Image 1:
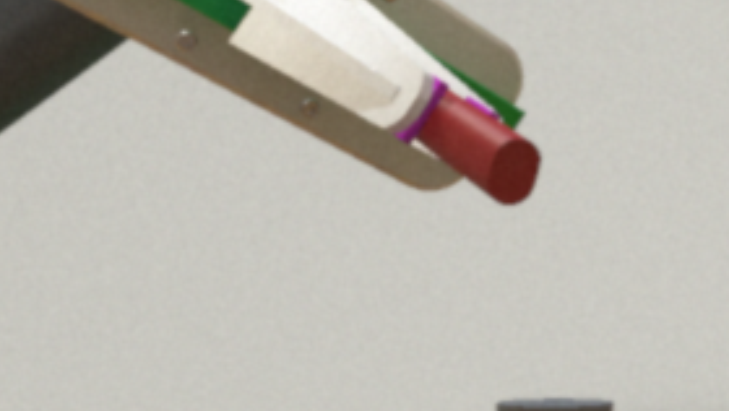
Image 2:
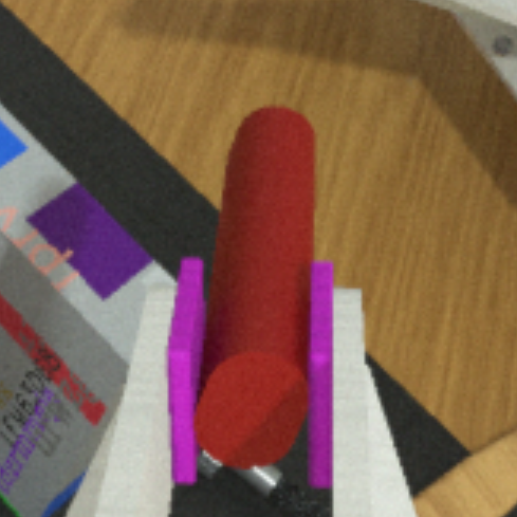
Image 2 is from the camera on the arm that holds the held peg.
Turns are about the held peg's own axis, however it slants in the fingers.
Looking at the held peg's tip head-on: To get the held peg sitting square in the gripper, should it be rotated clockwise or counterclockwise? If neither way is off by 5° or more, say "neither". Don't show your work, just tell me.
Clockwise
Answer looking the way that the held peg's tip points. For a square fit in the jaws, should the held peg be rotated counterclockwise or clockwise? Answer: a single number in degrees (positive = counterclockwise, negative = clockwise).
19.8
